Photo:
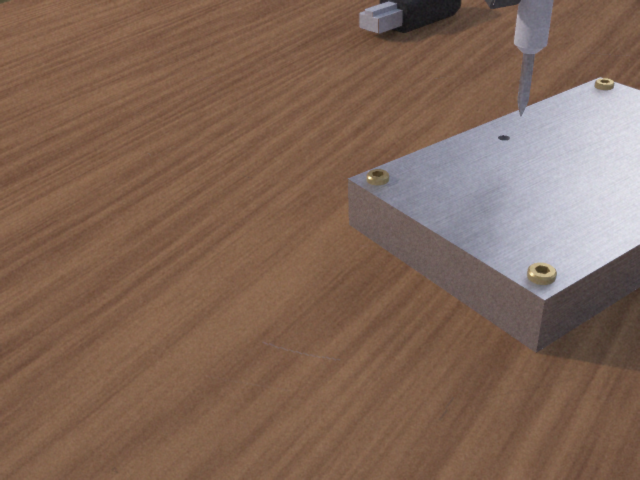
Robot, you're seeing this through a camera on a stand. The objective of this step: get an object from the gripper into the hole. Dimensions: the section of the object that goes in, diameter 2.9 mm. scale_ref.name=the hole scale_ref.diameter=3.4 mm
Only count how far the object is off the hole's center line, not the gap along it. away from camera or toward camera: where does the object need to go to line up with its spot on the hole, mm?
away from camera, 6.0 mm
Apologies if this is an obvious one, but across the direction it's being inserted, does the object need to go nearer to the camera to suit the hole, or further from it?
further
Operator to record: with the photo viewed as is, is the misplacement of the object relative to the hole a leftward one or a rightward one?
Rightward
